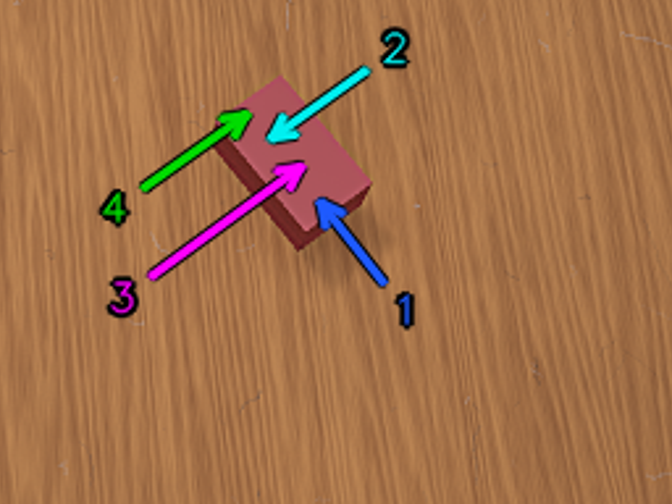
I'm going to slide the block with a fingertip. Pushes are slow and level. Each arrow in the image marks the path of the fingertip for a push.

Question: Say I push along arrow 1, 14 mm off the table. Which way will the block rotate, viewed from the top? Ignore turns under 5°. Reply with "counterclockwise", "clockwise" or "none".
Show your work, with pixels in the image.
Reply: The push goes from (383, 282) to (320, 202).
In the image, it goes mostly up.
The center of mass is at (289, 164).
The push's line passes through the center of mass.
Pushing up, through the center of mass, slides it with almost no turn.
Answer: none
